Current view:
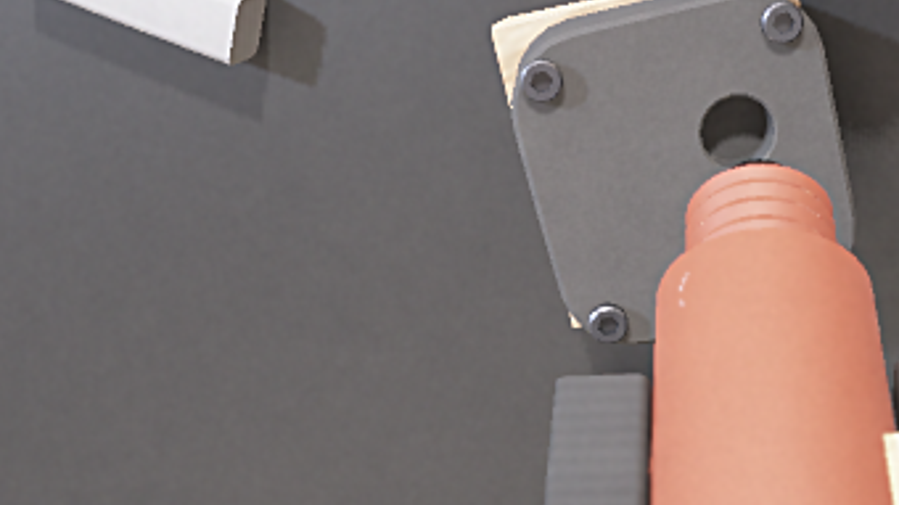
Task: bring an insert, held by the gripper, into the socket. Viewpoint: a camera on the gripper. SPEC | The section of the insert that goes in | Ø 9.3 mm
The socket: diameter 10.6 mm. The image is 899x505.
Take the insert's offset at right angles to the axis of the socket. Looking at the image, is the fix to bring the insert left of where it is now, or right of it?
The fix is to bring it right.

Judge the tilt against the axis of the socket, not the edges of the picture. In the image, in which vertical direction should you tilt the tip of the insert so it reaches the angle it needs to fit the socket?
Down

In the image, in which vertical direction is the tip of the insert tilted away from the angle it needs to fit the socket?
Up

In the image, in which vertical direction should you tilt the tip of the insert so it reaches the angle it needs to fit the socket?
Down

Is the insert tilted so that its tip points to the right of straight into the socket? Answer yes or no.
yes

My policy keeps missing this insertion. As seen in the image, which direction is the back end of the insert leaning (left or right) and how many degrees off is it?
Left, 9 degrees

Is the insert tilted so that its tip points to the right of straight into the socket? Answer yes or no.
yes

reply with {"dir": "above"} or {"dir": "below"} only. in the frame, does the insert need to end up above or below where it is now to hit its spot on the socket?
{"dir": "above"}
